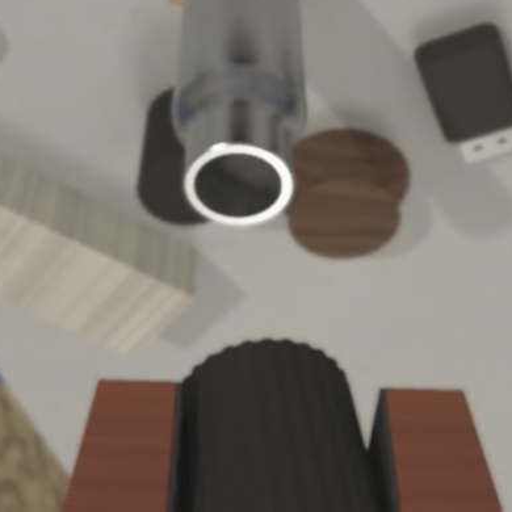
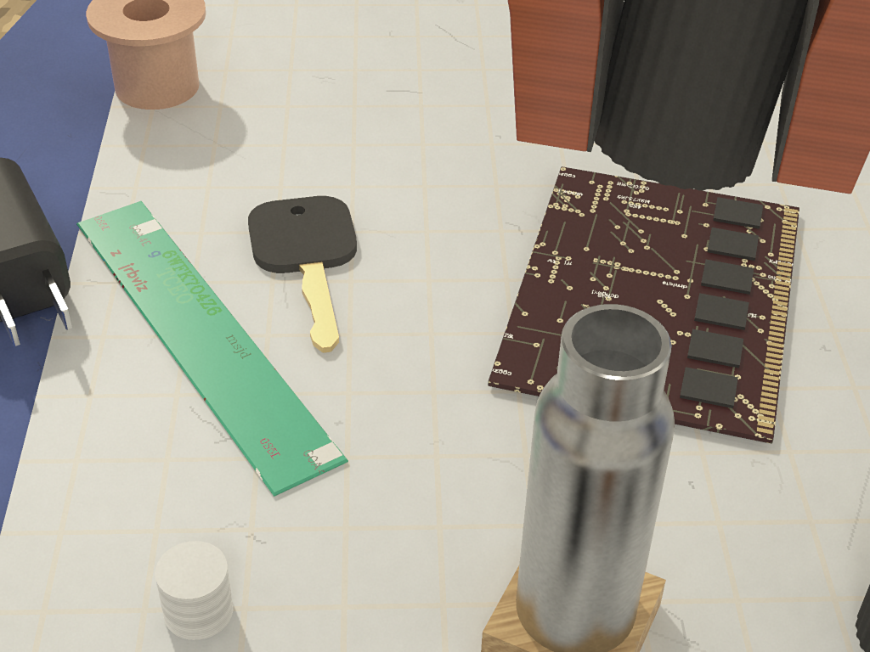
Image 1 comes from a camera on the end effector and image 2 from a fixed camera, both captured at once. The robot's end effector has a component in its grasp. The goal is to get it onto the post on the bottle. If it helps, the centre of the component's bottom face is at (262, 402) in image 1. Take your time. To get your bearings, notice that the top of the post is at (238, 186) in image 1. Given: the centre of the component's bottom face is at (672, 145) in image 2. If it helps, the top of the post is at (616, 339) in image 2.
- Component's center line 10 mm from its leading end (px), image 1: (272, 464)
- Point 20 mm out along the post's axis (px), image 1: (236, 279)
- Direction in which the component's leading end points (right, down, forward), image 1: [-0.09, -0.55, 0.83]
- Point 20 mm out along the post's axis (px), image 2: (631, 243)
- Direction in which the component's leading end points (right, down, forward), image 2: [-0.16, 0.78, 0.60]
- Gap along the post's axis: 39.9 mm
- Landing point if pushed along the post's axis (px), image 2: (638, 350)
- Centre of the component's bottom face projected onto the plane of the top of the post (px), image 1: (260, 194)
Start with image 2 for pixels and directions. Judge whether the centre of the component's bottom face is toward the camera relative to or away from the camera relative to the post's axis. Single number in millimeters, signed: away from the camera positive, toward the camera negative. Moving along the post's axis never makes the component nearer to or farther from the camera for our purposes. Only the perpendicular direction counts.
-1.9
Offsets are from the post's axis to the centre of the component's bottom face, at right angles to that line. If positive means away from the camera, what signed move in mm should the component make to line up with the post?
+1.9 mm
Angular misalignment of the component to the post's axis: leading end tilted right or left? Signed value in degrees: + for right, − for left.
-7
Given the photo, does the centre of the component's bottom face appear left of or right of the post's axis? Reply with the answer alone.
Right
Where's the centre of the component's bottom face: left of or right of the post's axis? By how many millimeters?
3.7 mm right
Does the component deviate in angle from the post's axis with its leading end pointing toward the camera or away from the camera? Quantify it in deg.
7° toward
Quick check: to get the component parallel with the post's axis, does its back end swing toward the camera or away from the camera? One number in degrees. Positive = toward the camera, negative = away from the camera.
7
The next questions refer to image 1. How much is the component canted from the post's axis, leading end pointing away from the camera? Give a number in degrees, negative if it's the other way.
7
